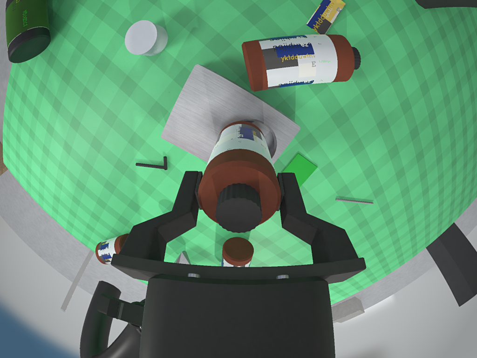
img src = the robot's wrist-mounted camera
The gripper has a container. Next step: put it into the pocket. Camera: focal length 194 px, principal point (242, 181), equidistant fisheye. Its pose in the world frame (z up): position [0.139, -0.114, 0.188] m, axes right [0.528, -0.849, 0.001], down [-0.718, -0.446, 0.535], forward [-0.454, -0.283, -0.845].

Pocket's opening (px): (249, 145)
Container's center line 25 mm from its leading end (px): (240, 154)
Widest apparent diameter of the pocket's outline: 50 px
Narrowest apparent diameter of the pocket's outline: 46 px
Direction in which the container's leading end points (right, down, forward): [0.01, -0.51, 0.86]
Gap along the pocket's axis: 3.2 mm
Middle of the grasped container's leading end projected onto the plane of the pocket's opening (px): (241, 142)
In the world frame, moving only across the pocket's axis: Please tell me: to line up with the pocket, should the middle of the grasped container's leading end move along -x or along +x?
+x
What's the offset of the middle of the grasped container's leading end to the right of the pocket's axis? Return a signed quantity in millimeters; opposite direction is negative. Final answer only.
-7.8
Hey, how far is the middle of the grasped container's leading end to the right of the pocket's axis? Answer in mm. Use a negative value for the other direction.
-7.8
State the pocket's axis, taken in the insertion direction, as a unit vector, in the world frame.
[0.00, 0.00, -1.00]
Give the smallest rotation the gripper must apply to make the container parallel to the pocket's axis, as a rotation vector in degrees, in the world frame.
[1, -1, 0]
